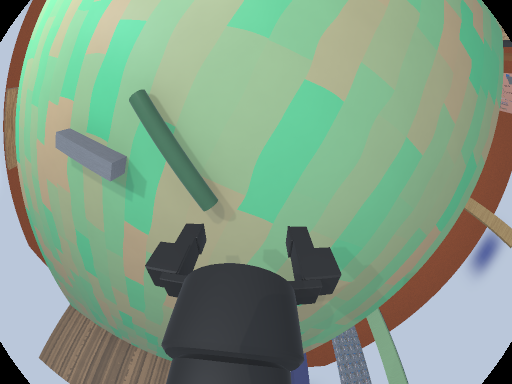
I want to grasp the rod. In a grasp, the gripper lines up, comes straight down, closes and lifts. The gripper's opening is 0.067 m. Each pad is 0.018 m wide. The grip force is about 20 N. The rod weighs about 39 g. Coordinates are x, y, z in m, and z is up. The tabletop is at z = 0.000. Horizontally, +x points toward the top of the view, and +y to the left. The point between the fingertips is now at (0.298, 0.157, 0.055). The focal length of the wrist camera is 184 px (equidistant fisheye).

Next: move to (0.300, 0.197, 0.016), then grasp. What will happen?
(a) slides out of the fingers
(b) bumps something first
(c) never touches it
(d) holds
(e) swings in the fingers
a

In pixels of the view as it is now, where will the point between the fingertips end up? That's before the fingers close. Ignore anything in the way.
(209, 207)
